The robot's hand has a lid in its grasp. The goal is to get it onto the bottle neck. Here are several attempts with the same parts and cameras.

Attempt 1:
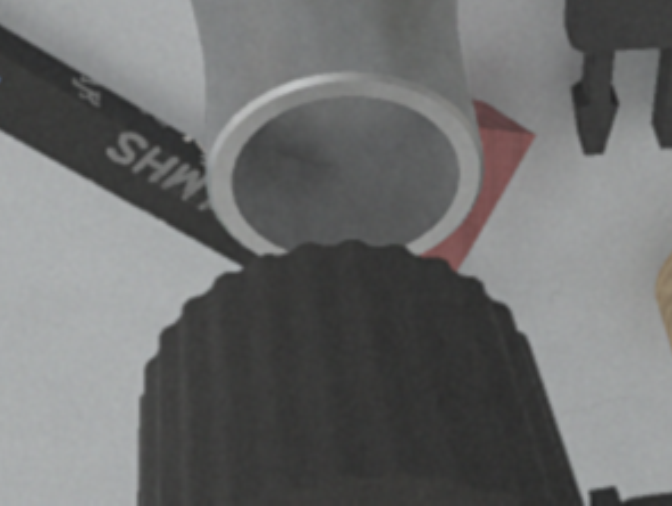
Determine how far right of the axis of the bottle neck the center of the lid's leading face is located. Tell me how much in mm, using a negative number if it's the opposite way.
-3
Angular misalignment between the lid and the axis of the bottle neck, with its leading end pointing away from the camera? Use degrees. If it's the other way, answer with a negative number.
+11
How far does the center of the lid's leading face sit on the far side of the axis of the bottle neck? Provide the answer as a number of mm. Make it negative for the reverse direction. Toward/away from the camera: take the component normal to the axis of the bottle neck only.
-2
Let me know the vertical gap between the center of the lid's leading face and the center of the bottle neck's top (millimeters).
33 mm

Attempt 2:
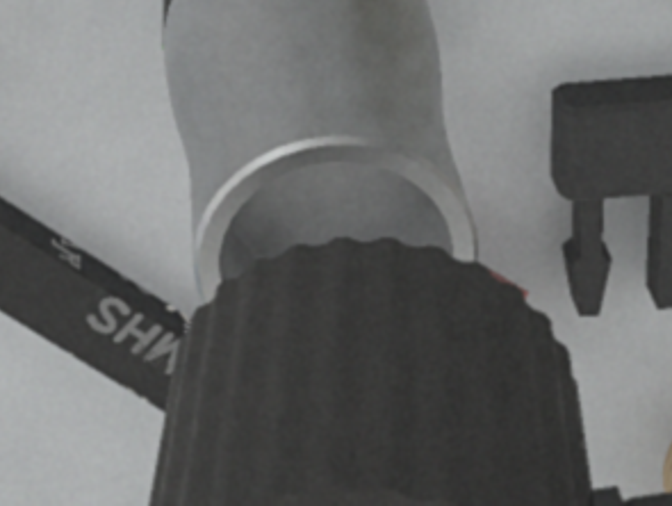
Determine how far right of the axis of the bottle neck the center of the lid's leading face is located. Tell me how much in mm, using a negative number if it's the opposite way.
+1
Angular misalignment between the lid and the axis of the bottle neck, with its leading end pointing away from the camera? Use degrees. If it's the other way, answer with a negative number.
-2
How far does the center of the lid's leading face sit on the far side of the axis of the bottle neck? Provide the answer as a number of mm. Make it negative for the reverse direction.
-2
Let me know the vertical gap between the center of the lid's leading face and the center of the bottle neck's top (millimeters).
25 mm

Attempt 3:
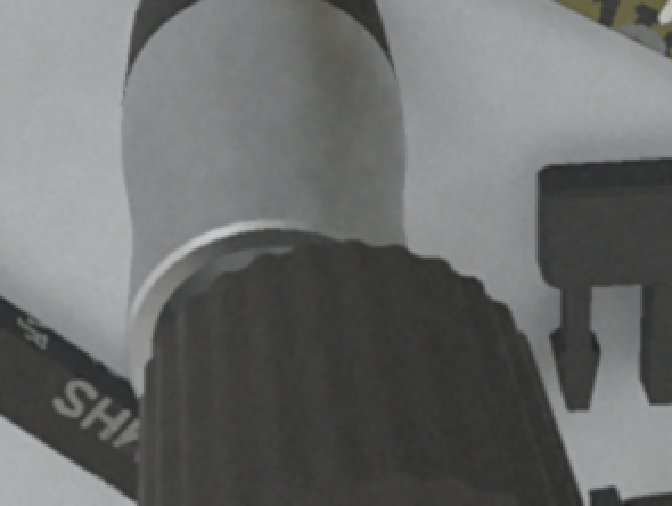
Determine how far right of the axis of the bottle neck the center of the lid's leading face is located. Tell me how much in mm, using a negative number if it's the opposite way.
+6
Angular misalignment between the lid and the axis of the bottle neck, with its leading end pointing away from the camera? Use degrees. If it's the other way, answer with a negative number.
-3
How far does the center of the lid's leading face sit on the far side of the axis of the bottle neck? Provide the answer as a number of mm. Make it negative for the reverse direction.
-3
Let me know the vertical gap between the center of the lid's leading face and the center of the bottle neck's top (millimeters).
13 mm

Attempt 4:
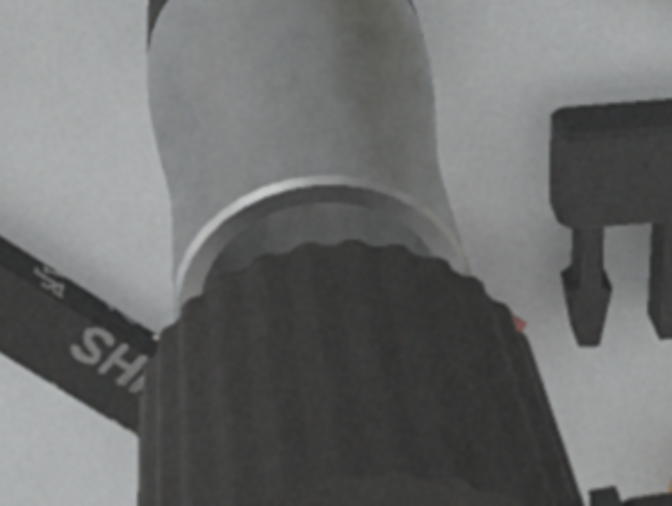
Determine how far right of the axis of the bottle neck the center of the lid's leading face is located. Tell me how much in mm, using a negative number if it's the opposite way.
0
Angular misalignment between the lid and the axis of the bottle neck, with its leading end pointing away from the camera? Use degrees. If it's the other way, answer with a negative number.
0
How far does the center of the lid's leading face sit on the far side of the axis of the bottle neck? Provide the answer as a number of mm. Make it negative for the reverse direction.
0
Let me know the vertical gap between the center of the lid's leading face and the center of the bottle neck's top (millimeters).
15 mm

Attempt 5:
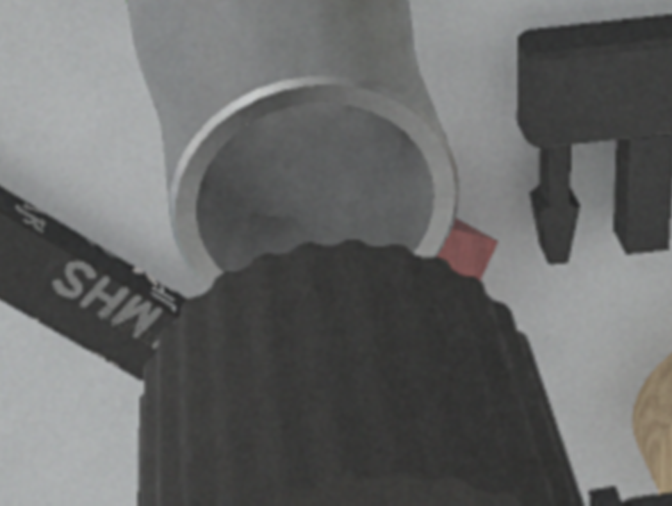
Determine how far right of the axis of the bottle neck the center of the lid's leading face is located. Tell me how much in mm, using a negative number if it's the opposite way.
-2
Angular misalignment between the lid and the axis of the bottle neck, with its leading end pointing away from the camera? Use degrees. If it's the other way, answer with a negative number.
+1
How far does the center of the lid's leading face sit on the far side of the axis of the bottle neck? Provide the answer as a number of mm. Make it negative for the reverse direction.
+7
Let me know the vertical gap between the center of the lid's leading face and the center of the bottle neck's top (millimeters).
24 mm

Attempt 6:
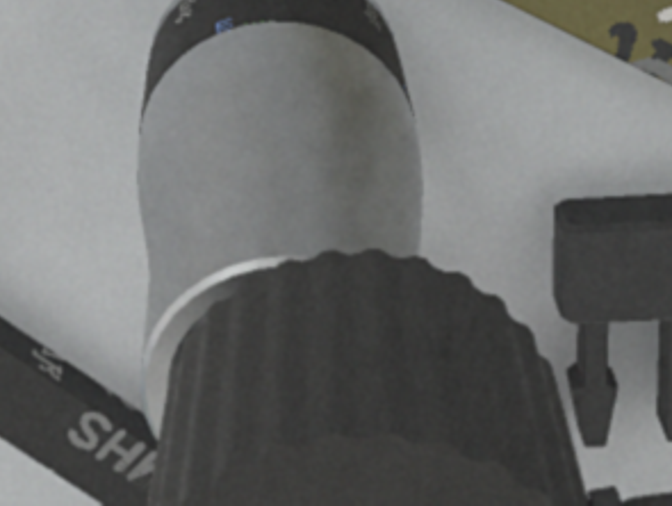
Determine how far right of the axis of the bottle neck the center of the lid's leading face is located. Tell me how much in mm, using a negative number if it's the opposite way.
+7
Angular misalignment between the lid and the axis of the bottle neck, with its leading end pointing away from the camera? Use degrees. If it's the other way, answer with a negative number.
+5
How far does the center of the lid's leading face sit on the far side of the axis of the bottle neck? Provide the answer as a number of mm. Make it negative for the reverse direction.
-3
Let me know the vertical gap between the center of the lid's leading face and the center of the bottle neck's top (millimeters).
11 mm

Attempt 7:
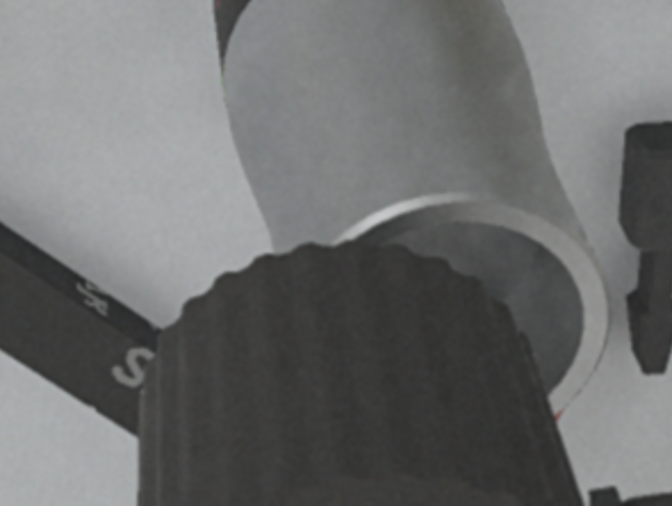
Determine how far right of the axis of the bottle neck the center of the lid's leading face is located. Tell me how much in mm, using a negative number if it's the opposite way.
-12
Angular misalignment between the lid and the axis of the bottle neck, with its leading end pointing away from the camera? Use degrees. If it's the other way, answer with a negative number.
0
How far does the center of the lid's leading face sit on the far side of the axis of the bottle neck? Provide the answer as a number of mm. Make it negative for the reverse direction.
+2
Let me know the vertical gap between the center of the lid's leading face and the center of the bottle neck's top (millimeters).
4 mm

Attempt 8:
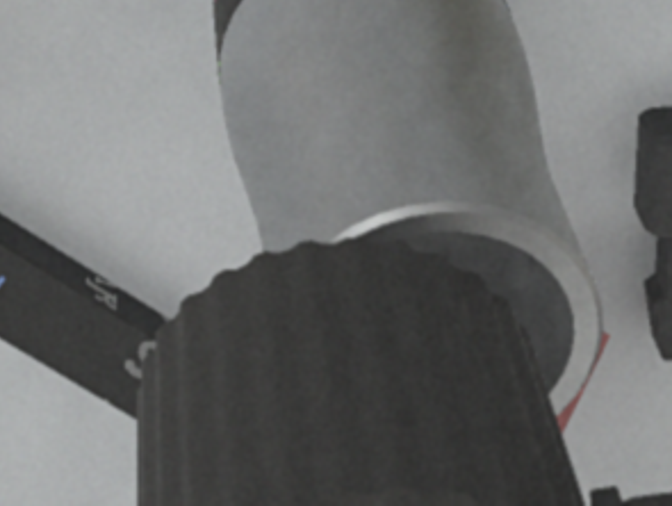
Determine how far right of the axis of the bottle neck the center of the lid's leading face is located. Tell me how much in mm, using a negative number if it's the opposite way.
-11
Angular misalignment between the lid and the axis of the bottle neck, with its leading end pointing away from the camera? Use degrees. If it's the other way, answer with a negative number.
-2
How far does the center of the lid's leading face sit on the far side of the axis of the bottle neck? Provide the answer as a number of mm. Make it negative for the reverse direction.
+3
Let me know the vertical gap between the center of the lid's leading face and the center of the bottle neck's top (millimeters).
2 mm
